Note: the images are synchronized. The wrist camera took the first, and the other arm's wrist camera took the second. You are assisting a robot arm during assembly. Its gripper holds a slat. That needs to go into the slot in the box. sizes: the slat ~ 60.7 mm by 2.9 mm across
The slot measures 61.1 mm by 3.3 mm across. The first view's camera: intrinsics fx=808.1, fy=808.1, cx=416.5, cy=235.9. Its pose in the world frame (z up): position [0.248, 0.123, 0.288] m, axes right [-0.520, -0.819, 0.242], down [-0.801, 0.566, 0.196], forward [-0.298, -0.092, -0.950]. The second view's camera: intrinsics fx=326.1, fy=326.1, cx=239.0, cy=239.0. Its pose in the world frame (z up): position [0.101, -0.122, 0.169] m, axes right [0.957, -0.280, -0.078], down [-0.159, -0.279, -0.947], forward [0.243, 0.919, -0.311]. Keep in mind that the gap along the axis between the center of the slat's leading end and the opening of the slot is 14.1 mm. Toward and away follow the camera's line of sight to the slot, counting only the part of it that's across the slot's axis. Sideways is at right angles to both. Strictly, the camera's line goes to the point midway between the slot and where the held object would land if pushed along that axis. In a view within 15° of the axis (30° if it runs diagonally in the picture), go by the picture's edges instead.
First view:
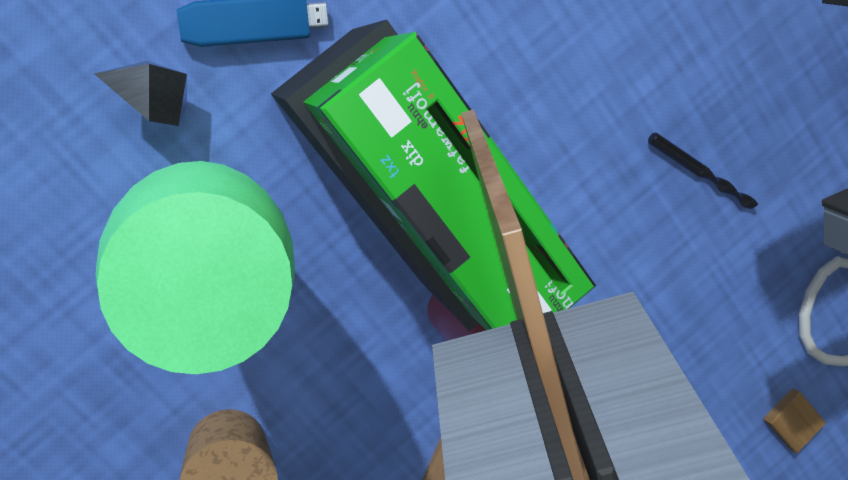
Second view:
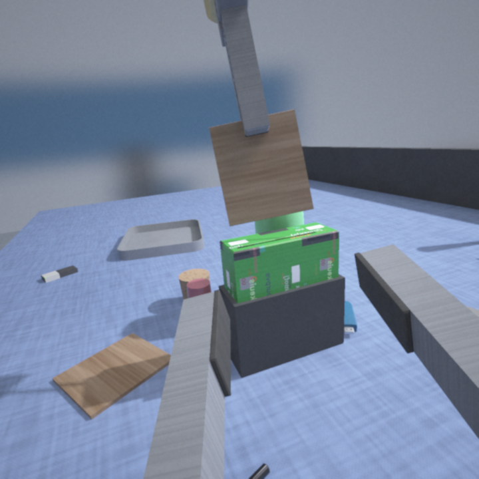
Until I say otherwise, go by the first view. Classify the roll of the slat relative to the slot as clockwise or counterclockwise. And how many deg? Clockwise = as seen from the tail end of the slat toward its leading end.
20° clockwise
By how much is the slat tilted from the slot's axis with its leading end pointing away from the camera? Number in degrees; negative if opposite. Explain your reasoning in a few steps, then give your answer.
Leading end at (499, 231)
50 mm back along its center line: (534, 337)
If it were straight, that would be at (594, 284)
The difference has a component of 23.0 px toward the camera
At about 4.97 px/mm, that's 23.0 / 4.97 = 4.6 mm
Its tail end leans asin(4.6 / 50) = 5° that way, so its leading end points away from the camera
Answer: +5
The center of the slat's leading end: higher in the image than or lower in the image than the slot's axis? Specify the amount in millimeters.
6.9 mm lower
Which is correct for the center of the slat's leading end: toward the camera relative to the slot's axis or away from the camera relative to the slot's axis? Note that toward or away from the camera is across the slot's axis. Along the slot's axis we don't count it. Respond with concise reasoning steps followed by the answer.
The first view: leading end at (499, 231), slot at (502, 201)
The second view: leading end at (271, 217), slot at (277, 239)
Let g be the gap along the axis, d the offset away from the first view's camera, and s the offset downward in the first view
s ≈ 6.9 mm
In the first view it looks 2.4 mm out along the axis: 0.38 g + 0.93 d - 0.04 s = 2.4
In the second view it looks 15.4 mm out along the axis: 0.95 g - 0.25 d + 0.2 s = 15.4
Solving: g = 14.0 mm, d = -2.8 mm
Answer: Toward
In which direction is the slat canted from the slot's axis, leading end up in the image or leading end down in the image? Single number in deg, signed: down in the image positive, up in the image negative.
-15
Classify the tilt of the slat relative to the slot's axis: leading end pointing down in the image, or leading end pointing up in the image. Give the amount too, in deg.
15° up
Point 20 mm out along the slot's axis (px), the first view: (532, 214)
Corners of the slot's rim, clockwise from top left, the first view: (427, 109), (437, 101), (570, 285), (561, 293)
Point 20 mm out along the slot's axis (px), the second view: (276, 211)
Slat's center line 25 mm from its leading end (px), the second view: (264, 183)
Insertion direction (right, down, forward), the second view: [0.08, 0.95, 0.31]
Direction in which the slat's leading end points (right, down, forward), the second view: [0.20, 0.98, 0.06]
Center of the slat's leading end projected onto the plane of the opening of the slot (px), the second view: (272, 236)
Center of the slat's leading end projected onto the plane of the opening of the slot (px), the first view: (480, 220)
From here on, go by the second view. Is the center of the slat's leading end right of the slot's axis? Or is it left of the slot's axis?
Left
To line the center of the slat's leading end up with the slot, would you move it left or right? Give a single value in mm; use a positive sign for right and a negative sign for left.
+3.6
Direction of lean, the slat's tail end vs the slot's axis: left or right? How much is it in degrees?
9° left
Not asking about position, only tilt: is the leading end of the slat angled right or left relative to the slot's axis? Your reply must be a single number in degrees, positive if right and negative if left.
+9
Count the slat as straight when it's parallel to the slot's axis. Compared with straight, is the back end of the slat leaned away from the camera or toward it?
Away from the camera
